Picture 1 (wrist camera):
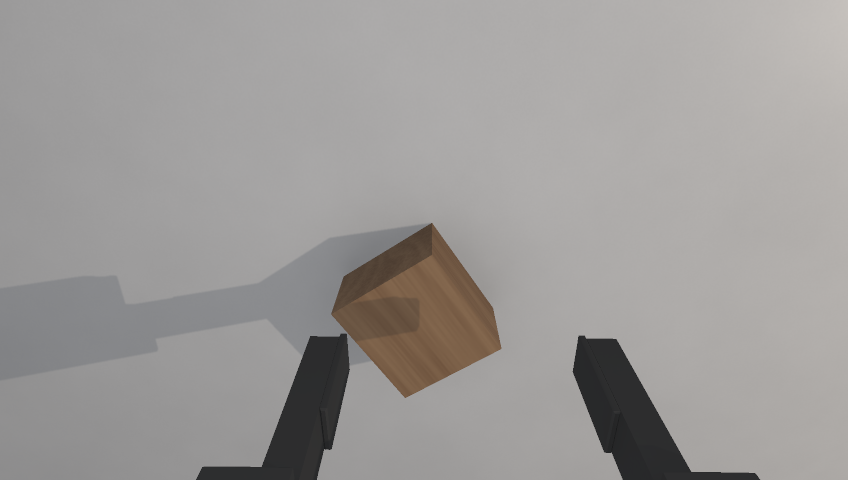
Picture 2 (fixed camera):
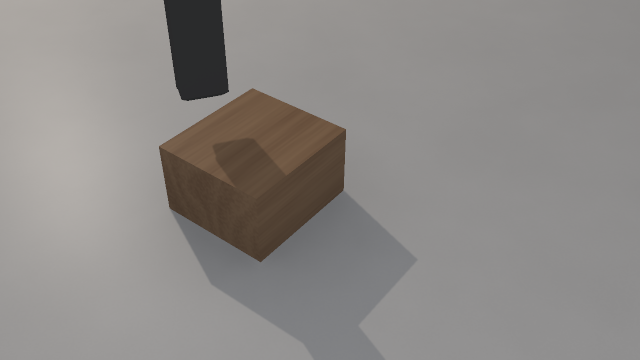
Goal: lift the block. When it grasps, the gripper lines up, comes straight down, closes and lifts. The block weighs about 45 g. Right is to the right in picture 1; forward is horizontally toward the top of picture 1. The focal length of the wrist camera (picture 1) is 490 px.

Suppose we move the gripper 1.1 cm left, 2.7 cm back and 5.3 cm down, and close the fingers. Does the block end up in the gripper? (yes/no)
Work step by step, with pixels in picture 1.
Open fingertips: (346, 324) and (508, 325)
Their height above the table: 1.6 cm
Way in: clear.
The fingers overlap it by 1.4 cm from their tips.
Width at the pads: 6.2 cm
Once gripped, the pads press on it about 15° from head-on.
Weight: about 45 g
Center of mass: (418, 310), 0.8 cm horizontally from the middle of where it's gripped
The pads can hold that.
Answer: yes

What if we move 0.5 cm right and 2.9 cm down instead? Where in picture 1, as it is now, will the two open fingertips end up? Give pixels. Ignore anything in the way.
(373, 300) and (566, 302)

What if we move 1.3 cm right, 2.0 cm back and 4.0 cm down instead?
(399, 329) and (574, 330)

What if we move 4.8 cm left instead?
(194, 350) and (419, 352)

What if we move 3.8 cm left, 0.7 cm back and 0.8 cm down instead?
(239, 353) and (450, 355)

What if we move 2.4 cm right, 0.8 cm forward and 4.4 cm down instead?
(425, 264) and (609, 265)

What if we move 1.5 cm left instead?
(300, 350) and (526, 352)

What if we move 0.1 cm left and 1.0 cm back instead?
(348, 375) and (568, 377)

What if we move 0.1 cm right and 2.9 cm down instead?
(364, 300) and (556, 302)
